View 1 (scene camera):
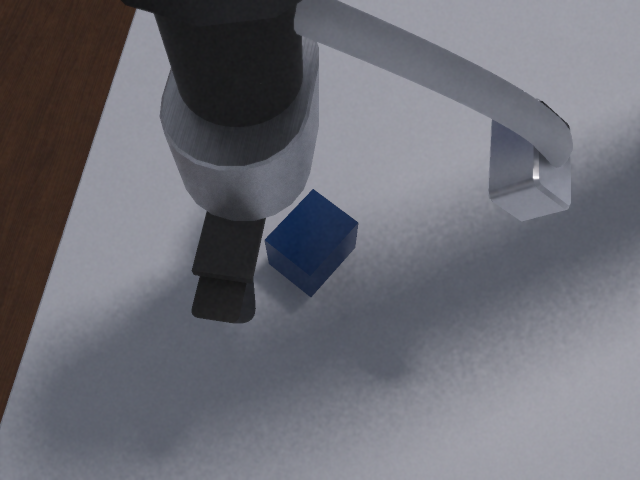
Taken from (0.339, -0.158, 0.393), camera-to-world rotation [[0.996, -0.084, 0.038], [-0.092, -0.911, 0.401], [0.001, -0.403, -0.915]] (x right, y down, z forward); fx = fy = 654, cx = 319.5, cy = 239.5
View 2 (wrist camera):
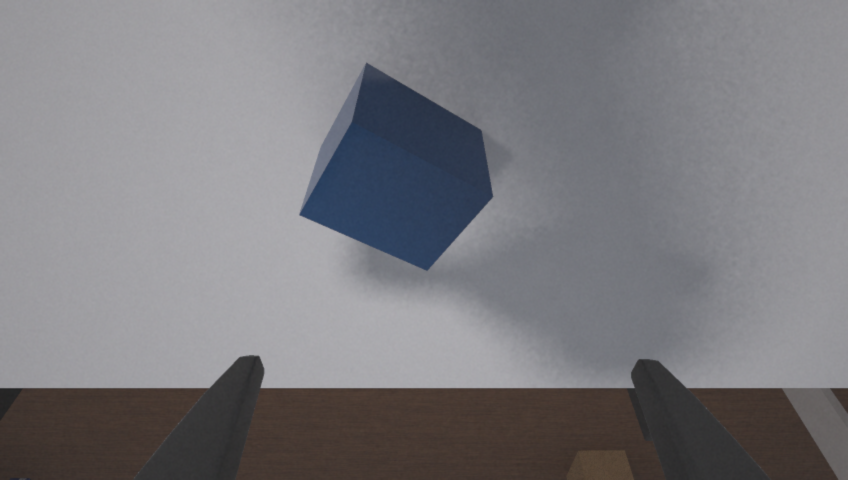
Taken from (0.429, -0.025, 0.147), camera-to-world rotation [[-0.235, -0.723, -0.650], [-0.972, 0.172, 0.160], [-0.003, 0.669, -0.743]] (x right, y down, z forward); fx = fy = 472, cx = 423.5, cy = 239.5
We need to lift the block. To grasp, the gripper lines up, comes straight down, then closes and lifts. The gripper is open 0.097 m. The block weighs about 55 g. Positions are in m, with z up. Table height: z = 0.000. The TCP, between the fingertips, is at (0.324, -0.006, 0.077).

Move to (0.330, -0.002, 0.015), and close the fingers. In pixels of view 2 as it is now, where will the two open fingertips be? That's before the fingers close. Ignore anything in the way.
(290, 201) and (565, 204)

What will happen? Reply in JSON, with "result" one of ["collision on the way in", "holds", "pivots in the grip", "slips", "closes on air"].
{"result": "slips"}

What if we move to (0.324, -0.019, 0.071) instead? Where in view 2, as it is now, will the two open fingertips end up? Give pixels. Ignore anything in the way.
(312, 335) and (676, 338)

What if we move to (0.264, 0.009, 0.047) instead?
(315, 386) and (561, 388)

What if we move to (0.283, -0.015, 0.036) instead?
(362, 324) and (618, 327)

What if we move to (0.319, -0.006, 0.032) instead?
(303, 254) and (589, 257)

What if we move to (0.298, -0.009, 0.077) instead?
(313, 409) and (641, 412)
